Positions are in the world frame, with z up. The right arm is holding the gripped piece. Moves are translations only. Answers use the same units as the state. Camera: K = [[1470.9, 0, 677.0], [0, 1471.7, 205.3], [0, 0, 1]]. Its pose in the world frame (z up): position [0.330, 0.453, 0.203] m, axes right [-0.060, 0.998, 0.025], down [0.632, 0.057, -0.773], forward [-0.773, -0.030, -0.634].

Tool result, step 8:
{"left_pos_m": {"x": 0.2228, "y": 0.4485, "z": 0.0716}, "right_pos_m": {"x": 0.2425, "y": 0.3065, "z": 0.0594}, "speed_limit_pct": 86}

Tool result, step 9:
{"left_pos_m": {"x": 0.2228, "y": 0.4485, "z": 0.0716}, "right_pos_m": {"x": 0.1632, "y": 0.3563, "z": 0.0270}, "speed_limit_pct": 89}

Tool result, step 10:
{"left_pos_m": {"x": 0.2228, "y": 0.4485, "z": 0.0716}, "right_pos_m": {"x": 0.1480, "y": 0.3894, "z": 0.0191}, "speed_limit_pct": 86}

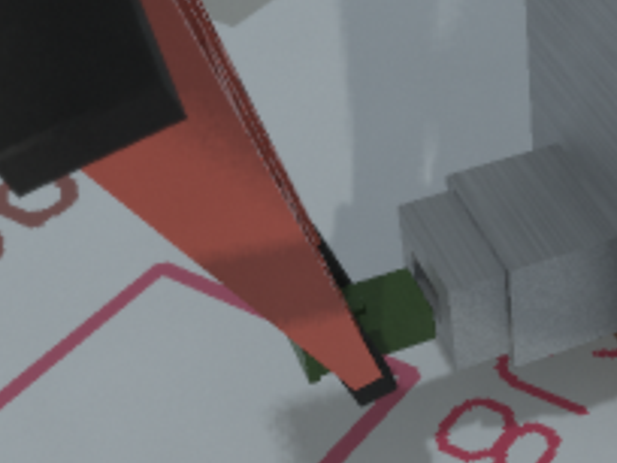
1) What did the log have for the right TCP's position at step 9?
{"x": 0.1632, "y": 0.3563, "z": 0.0270}
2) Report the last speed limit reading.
86%
